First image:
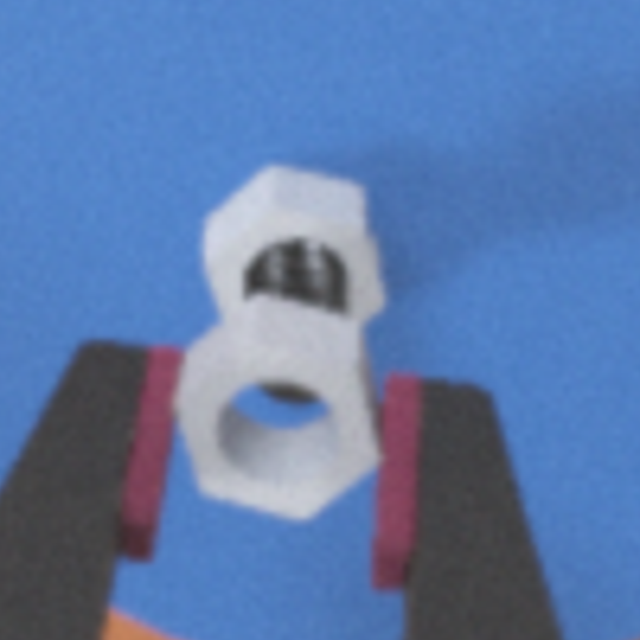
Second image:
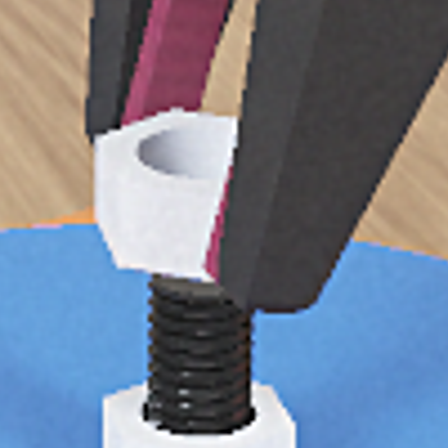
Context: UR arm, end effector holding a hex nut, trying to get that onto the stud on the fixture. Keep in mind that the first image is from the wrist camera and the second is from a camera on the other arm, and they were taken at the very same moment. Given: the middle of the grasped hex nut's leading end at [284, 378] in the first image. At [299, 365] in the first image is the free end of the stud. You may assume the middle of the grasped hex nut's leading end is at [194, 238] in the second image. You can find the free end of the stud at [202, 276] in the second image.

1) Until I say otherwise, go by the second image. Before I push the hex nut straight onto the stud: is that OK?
No. Tilt the hex nut's back end 6 degrees away from the camera, pivoting on its leading end. Move the hex nut 0.7 mm right and 1.8 mm away from the camera. Then push it straight on.
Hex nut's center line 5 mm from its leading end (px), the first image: [279, 418]
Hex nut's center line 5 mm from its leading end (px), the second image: [196, 175]
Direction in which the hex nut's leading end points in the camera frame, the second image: [-0.03, 0.92, 0.39]
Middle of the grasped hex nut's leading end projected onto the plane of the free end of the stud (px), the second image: [193, 285]
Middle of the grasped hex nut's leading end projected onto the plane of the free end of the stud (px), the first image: [283, 348]
